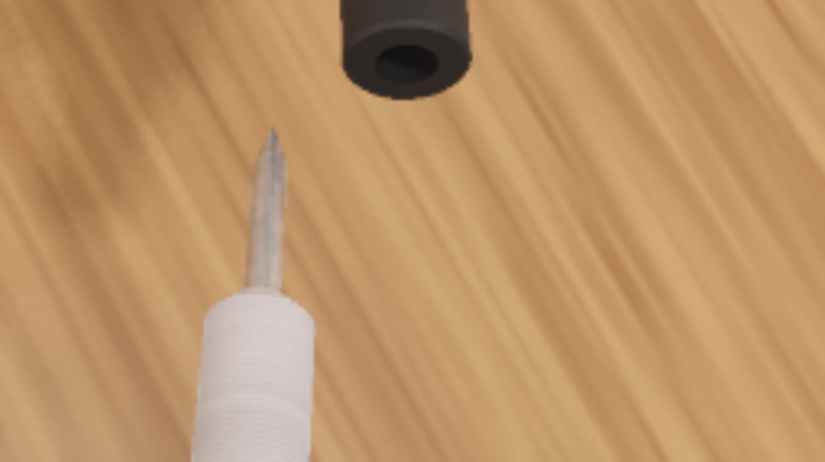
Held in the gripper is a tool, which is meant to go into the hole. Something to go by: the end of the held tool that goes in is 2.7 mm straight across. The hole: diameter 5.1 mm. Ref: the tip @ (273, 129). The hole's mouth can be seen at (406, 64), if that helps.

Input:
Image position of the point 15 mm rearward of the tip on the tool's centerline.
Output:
(262, 286)

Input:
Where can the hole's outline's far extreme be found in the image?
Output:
(405, 83)

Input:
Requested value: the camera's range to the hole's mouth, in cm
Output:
14.0 cm

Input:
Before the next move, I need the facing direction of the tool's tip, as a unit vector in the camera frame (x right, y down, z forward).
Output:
[0.10, -0.69, 0.72]

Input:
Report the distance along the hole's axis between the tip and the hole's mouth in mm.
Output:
5.9 mm

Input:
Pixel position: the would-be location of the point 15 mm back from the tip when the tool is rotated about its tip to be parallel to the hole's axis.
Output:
(270, 296)

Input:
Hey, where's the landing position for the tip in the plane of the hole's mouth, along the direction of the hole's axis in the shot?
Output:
(274, 70)

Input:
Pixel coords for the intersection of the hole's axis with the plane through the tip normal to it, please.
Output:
(409, 123)

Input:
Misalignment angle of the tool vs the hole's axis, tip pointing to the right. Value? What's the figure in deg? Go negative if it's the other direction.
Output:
2.0

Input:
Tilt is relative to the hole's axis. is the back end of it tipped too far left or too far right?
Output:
left

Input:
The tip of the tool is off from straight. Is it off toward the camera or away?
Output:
away

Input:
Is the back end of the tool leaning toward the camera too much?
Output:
Yes

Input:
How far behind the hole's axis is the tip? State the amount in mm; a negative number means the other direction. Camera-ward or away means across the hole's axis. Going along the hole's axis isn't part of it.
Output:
0.7

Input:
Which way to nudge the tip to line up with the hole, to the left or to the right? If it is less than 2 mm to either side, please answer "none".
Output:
Right

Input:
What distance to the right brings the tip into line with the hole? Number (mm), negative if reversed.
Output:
10.6

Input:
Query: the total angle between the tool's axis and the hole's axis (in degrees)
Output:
5.4
